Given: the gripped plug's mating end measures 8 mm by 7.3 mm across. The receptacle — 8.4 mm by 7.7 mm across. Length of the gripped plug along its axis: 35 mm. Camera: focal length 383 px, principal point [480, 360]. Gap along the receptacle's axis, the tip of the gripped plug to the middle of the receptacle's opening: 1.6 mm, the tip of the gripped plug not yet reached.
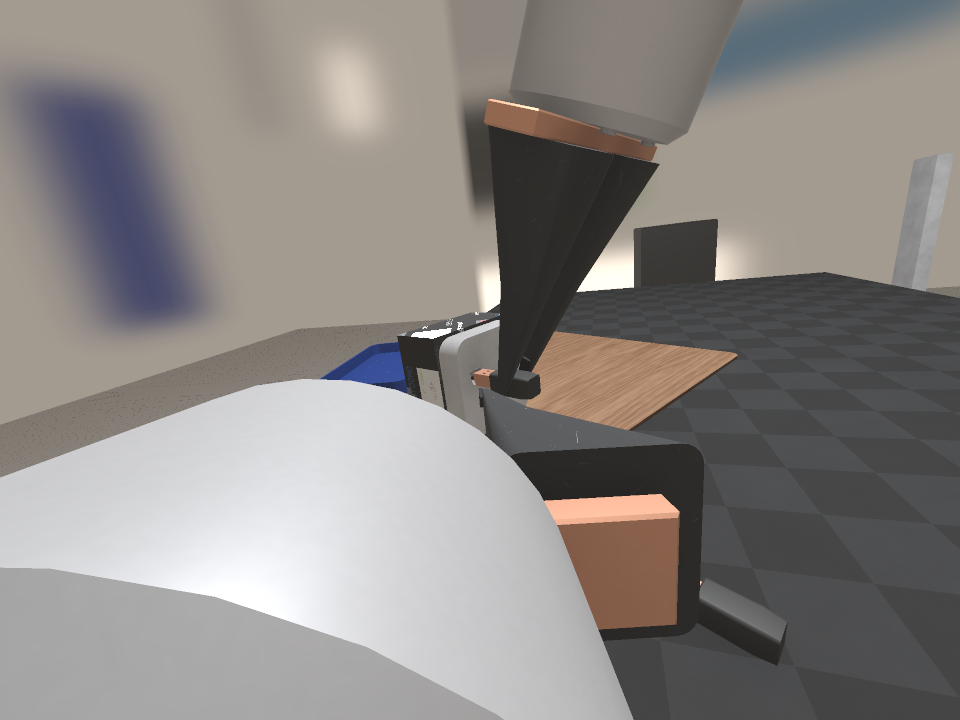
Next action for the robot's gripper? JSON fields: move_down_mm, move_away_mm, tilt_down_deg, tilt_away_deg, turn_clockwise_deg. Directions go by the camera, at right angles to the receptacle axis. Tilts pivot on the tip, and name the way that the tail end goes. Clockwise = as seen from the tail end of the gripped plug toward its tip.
{"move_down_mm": -0.2, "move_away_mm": -0.1, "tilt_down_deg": 0, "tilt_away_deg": 0, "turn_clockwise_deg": 0}
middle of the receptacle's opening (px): [476, 376]
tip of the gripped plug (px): [478, 377]
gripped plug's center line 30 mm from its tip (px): [525, 385]
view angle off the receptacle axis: 49 deg
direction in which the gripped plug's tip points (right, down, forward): [-0.75, -0.10, 0.65]
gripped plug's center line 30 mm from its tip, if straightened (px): [525, 385]
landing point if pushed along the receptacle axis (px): [476, 377]
